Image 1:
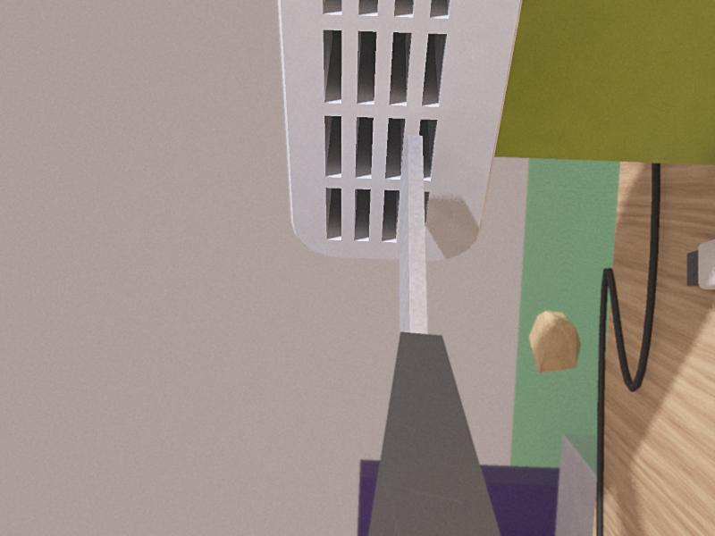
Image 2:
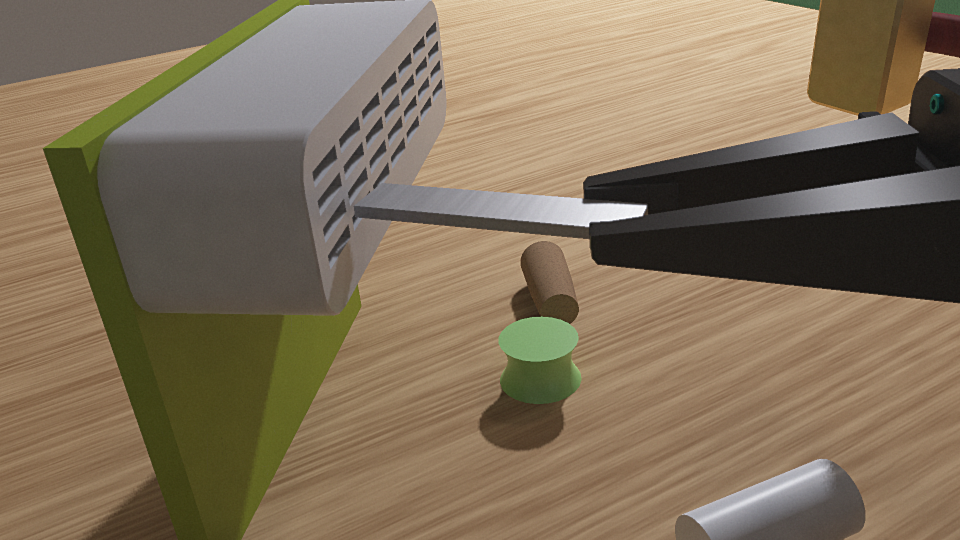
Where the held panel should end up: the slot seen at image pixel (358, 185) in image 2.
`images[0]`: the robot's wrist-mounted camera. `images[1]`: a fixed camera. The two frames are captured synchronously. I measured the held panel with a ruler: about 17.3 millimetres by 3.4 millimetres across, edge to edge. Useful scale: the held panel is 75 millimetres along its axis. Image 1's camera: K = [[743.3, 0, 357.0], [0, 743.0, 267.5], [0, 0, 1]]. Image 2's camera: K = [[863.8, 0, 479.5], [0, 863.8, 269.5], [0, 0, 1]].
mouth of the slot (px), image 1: [394, 149]
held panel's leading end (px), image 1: [410, 160]
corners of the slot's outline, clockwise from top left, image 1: [388, 117], [405, 118], [400, 179], [385, 179]
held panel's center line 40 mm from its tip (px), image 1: [412, 303]
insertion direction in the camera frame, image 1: [0.04, -0.71, 0.71]
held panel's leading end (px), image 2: [368, 199]
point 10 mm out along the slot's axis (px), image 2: [393, 185]
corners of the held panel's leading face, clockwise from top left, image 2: [353, 205], [381, 182], [382, 194], [354, 217]
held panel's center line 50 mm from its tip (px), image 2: [544, 214]
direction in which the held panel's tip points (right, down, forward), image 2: [-0.94, -0.10, 0.32]
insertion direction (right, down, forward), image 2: [-0.98, -0.01, 0.17]
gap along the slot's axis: 2.6 mm
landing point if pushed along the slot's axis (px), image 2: [359, 199]
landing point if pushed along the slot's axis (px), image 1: [410, 153]

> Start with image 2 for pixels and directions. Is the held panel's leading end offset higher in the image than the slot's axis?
no

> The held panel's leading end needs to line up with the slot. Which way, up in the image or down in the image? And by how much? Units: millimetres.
up, 3.9 mm

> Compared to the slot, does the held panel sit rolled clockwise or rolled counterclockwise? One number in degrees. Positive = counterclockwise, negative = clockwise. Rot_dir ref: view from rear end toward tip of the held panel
-3.1

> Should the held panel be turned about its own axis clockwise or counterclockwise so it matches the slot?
counterclockwise

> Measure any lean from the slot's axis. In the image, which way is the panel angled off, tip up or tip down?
Tip up

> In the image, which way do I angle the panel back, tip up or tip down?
Tip down

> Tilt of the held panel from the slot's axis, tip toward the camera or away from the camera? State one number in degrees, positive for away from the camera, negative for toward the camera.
9.4

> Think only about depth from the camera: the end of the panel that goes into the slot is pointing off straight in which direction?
Away from the camera
